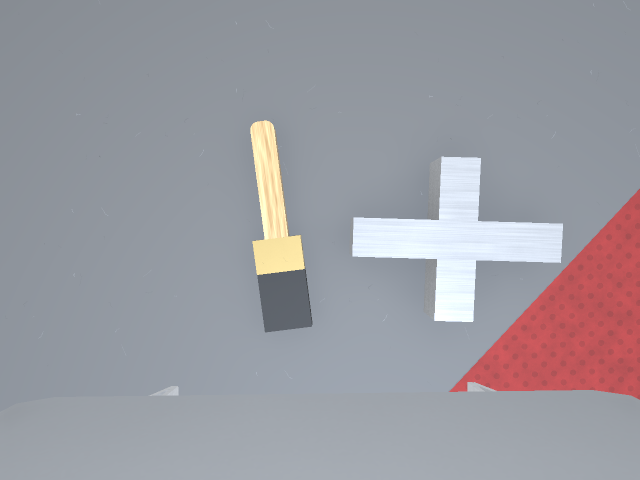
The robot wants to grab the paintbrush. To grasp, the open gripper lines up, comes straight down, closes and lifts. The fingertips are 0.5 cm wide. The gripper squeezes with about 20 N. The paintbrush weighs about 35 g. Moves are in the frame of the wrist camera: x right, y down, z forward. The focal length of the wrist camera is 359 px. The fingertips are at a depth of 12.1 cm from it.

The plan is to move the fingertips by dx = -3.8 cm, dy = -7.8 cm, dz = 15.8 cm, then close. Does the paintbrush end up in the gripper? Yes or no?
Yes

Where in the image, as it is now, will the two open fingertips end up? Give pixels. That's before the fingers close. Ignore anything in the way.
[210, 205] and [335, 203]
